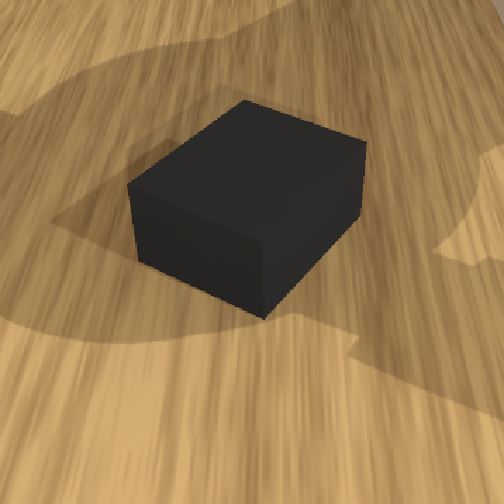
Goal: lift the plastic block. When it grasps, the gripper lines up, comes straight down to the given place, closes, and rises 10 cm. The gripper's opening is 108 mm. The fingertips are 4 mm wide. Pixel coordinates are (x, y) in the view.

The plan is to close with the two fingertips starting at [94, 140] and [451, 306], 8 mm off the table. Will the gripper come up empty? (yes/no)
no
